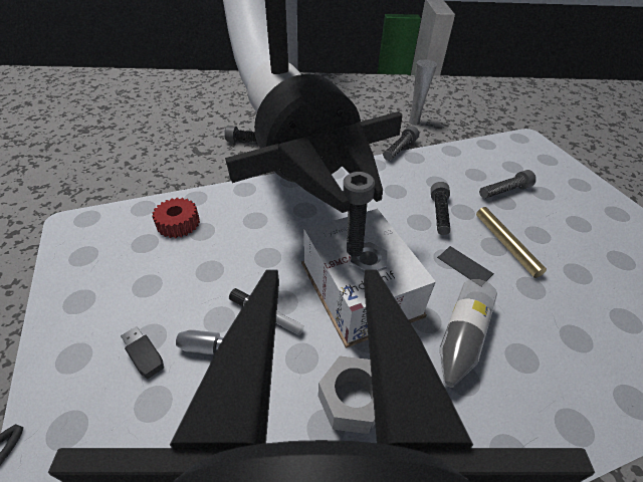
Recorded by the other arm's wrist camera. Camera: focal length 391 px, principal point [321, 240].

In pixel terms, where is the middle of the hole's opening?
[368, 256]
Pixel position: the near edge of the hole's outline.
[368, 263]
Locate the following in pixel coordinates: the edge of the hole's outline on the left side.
[359, 254]
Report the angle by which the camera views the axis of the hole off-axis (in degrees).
43 degrees
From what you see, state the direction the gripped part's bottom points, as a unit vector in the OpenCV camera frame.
[0.02, 0.67, 0.74]
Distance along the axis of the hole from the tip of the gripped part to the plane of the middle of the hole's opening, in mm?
6.4 mm
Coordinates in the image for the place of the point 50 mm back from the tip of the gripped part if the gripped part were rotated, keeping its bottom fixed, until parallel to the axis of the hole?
[362, 194]
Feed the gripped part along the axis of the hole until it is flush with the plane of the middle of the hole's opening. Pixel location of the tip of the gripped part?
[353, 256]
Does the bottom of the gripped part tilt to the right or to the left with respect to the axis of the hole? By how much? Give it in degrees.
right, 3 degrees
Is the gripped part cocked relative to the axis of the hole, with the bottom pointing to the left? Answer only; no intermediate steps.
no
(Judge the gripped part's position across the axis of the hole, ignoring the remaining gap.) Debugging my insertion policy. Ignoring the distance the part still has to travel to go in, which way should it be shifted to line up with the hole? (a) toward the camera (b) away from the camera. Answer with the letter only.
b
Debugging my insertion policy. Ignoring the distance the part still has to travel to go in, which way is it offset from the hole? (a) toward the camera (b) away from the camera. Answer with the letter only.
a
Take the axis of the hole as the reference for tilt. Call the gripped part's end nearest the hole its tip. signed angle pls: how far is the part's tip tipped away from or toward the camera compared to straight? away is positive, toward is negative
+3°
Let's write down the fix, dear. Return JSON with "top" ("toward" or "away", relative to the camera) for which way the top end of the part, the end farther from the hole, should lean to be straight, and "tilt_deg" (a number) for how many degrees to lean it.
{"top": "away", "tilt_deg": 3}
